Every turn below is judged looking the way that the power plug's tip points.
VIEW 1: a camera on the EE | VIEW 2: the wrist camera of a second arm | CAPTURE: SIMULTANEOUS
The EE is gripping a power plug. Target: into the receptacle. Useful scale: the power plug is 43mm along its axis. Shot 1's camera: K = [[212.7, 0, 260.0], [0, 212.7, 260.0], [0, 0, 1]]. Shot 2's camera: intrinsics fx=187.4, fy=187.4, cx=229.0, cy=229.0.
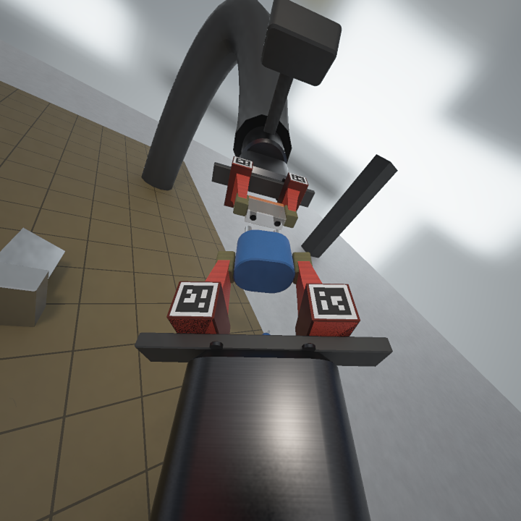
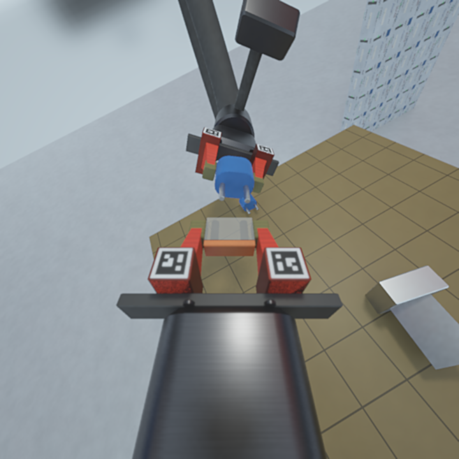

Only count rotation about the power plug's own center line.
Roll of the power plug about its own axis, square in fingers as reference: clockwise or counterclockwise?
Clockwise
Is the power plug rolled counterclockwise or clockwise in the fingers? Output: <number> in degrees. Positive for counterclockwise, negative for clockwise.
-9
